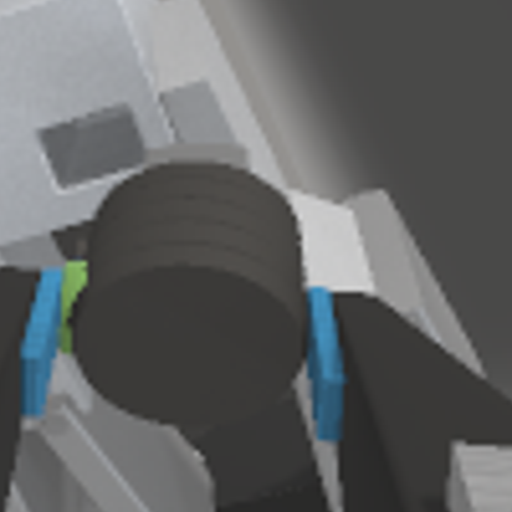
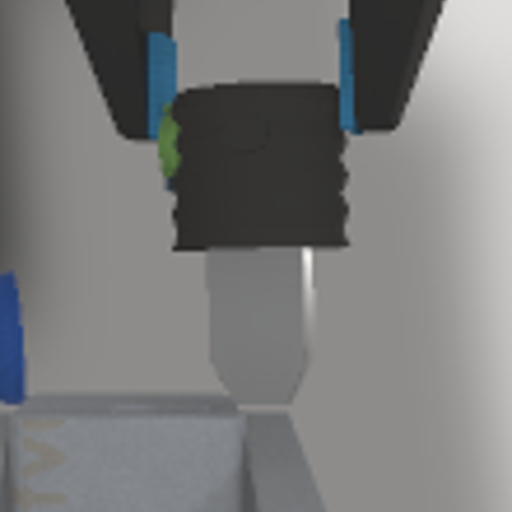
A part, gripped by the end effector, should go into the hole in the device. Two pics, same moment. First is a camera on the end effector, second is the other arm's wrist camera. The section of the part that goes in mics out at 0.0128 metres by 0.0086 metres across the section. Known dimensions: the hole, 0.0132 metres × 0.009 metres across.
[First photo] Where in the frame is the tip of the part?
(200, 159)

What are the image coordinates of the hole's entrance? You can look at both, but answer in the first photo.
(92, 149)

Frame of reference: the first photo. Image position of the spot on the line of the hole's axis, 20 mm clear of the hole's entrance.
(75, 223)

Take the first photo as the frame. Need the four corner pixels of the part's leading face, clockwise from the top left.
(173, 144), (224, 142), (227, 174), (176, 176)

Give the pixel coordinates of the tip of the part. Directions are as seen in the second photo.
(263, 404)

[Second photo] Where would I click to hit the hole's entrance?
(162, 408)

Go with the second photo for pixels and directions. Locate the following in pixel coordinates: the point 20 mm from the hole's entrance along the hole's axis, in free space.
(162, 263)

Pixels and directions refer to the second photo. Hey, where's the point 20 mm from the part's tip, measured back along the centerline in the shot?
(260, 254)

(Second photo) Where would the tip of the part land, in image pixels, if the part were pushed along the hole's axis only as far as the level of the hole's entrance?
(263, 413)

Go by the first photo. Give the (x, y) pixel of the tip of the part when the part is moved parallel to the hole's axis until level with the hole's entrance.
(200, 155)

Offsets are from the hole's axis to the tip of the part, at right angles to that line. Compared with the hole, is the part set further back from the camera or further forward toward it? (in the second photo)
Further forward

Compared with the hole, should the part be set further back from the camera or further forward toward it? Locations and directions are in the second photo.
Further back

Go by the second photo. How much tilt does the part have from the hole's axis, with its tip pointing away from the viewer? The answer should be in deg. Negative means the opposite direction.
-1

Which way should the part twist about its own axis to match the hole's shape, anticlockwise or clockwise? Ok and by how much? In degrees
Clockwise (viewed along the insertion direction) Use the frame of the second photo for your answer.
15° anticlockwise
